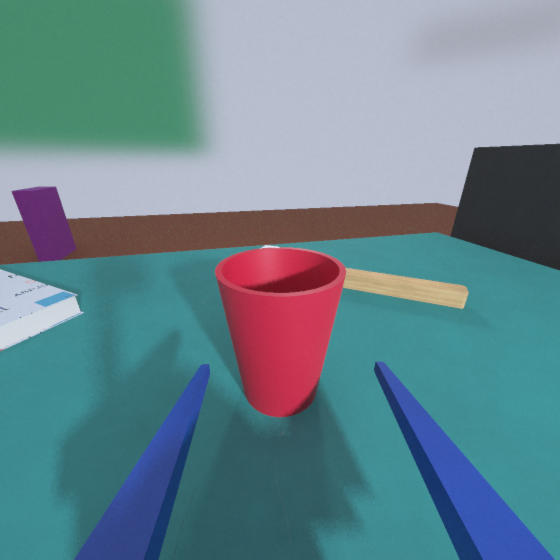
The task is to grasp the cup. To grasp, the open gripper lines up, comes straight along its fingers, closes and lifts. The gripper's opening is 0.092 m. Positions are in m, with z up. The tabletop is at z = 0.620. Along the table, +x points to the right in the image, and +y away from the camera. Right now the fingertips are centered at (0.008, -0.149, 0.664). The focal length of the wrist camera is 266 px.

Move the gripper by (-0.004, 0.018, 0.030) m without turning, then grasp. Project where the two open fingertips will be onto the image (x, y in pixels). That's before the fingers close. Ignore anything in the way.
(204, 305) and (364, 303)

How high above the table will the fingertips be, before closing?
0.074 m

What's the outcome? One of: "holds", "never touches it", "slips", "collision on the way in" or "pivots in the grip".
holds
